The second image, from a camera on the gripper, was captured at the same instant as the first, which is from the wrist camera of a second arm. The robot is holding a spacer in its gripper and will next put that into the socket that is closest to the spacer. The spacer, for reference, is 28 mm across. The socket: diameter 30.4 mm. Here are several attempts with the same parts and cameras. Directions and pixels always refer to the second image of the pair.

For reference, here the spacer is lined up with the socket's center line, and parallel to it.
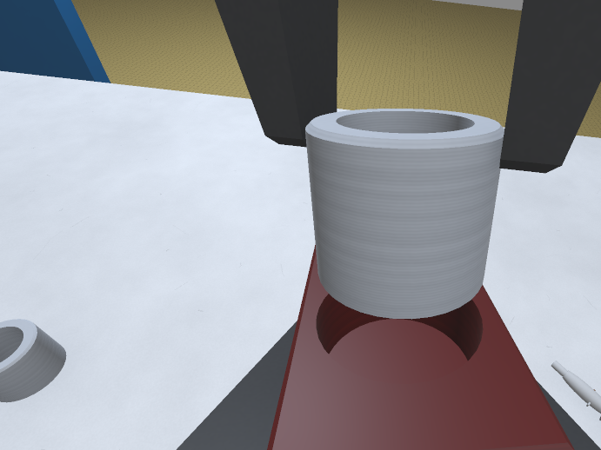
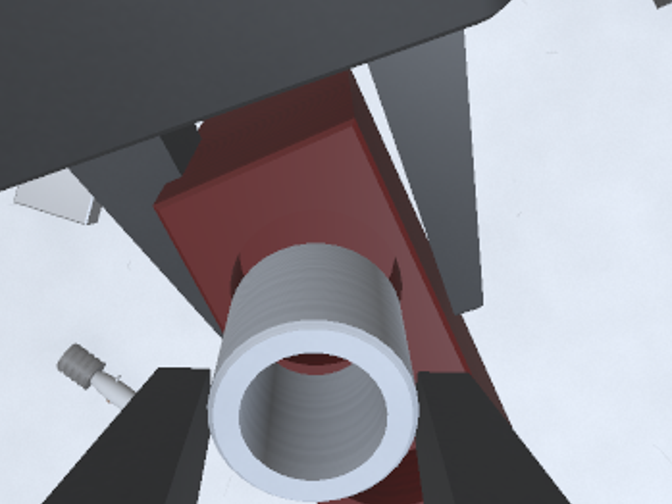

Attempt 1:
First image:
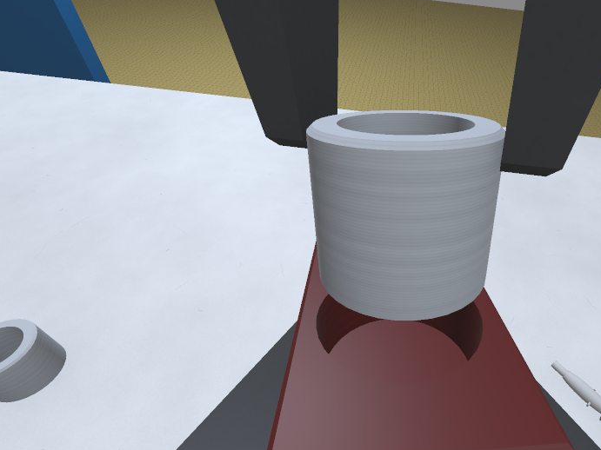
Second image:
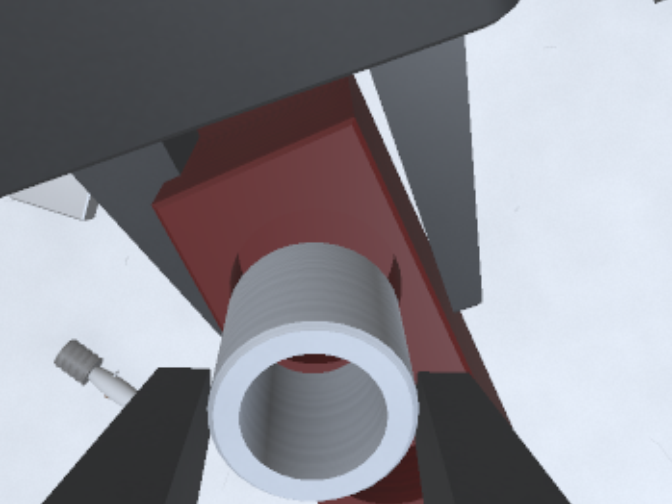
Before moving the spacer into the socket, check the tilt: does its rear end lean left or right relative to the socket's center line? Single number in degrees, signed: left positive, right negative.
0
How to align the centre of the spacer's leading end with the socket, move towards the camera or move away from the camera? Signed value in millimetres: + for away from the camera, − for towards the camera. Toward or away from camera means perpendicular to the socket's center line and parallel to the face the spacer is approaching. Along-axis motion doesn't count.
0.0
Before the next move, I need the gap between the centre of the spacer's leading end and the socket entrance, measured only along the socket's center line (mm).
10.8

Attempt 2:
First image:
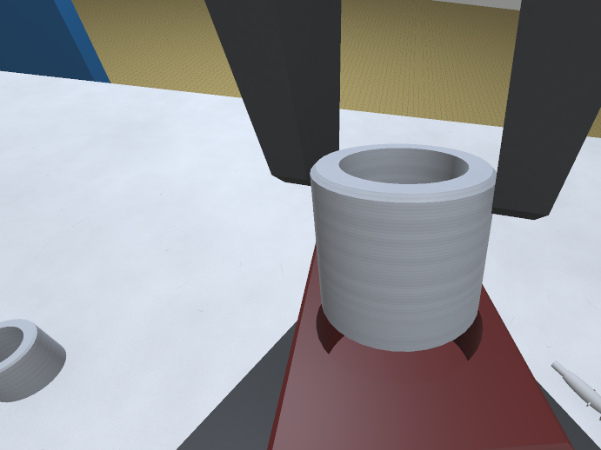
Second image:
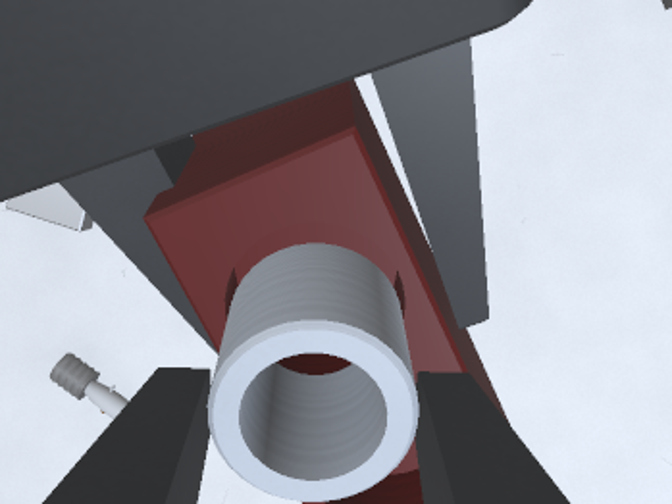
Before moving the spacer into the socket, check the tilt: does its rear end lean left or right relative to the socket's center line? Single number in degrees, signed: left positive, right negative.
0
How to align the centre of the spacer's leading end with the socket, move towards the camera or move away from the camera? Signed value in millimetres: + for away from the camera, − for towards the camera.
-0.4
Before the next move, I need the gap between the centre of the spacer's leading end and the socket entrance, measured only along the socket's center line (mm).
4.6

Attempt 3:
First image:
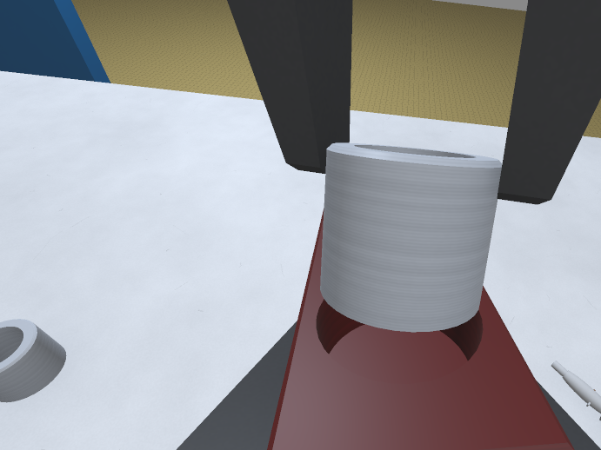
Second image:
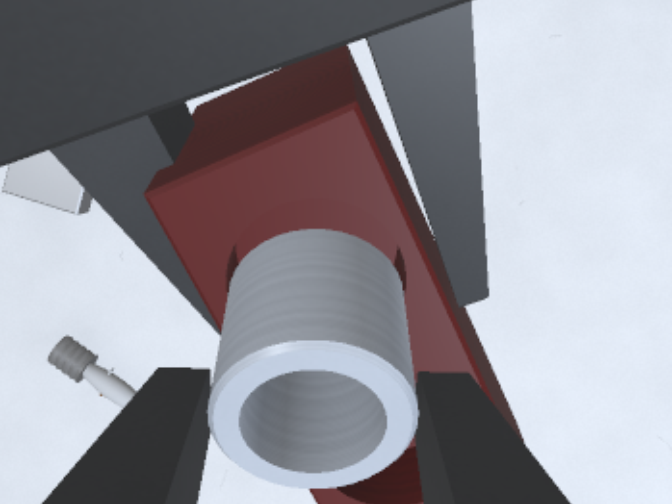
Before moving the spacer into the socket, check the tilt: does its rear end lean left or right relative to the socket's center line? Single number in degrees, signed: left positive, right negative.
1
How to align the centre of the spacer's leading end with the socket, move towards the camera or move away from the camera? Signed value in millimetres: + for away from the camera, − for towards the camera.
0.0
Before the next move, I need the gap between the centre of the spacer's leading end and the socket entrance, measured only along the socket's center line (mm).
6.0

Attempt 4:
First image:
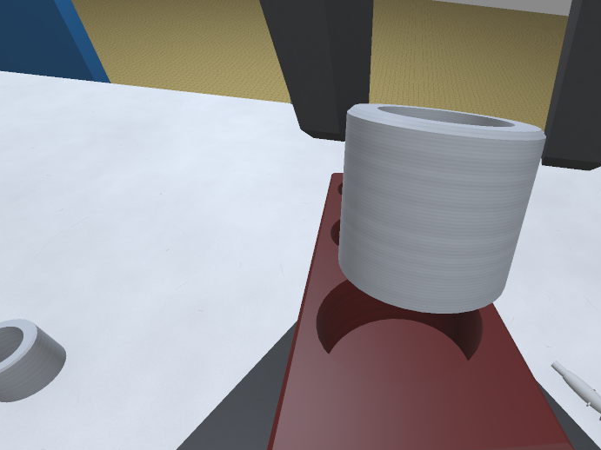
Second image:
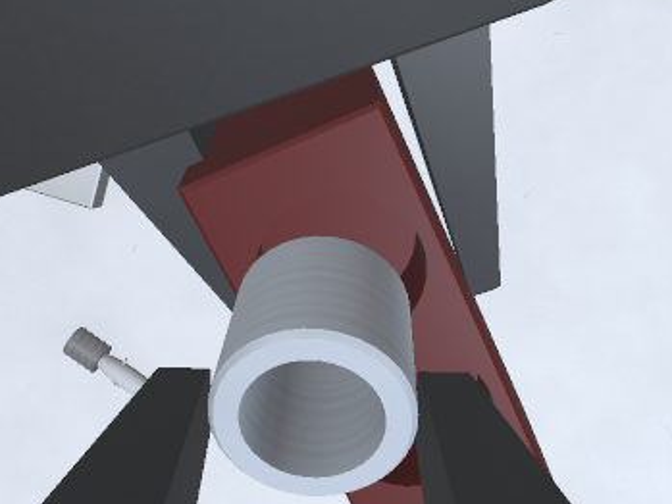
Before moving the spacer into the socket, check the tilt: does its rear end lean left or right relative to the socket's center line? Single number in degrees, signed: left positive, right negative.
5
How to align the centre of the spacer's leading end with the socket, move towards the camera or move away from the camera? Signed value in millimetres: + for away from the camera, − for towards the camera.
-0.6
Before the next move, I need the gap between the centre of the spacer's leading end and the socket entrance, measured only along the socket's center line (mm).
11.8
